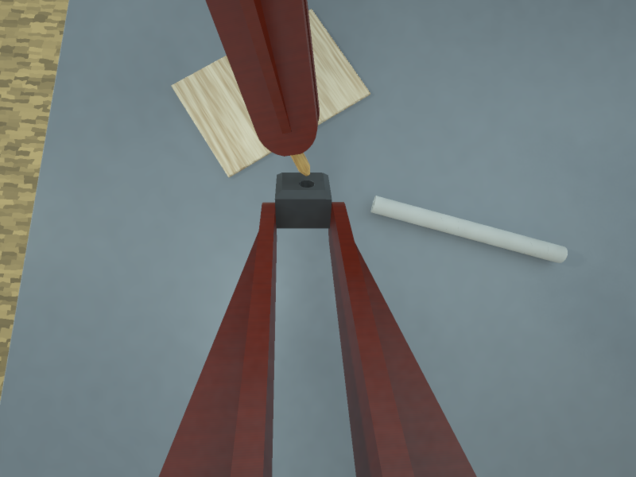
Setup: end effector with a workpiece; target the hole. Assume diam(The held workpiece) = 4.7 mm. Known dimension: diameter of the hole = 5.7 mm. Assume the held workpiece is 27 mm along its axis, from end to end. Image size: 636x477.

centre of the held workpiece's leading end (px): (307, 174)
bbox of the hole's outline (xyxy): [299, 179, 314, 187]
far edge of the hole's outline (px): (307, 179)
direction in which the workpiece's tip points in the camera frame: [0.40, 0.67, 0.63]
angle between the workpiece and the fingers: 13.7 deg
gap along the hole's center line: 0.3 cm
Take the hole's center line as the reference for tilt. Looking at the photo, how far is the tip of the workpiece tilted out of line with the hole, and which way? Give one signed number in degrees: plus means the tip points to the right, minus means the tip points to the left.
25.7°
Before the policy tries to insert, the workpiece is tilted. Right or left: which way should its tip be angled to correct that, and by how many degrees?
Left, 25.7 degrees
